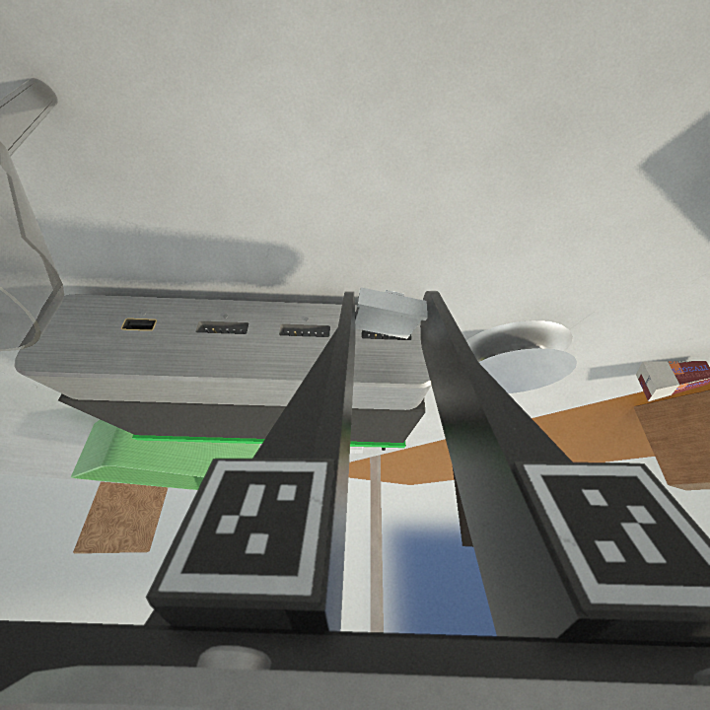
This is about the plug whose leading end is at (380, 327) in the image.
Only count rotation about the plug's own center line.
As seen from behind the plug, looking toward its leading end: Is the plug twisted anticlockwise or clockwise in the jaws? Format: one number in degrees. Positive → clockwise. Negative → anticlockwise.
7.8
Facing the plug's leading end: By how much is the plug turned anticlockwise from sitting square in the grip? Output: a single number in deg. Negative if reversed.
7.8
